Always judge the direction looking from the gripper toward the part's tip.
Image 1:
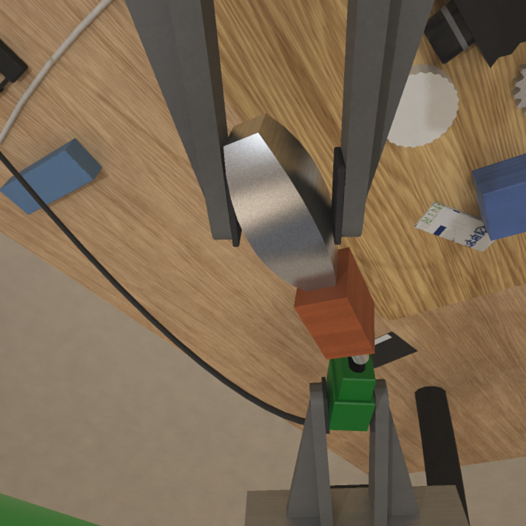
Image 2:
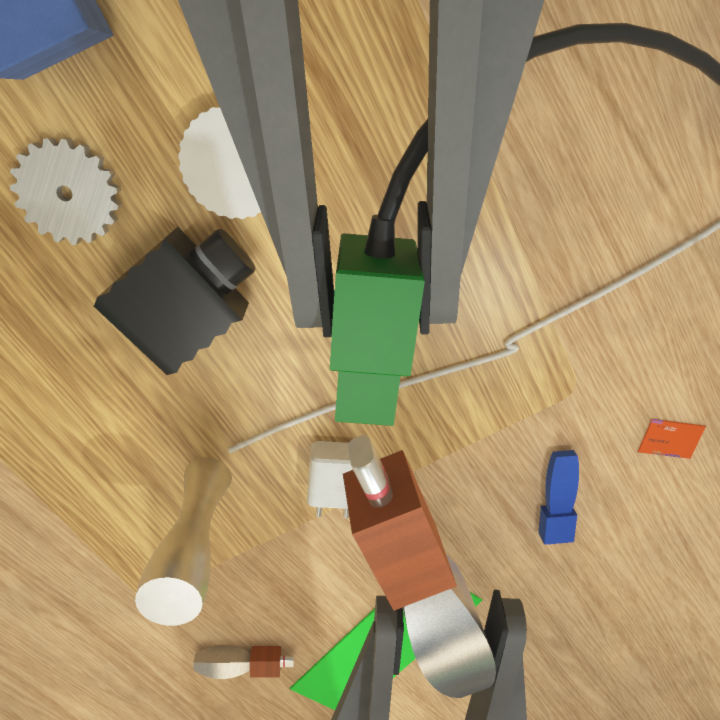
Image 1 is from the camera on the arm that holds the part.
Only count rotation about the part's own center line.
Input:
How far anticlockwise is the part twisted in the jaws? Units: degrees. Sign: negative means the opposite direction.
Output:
-8
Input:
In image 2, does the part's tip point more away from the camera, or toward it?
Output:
Toward
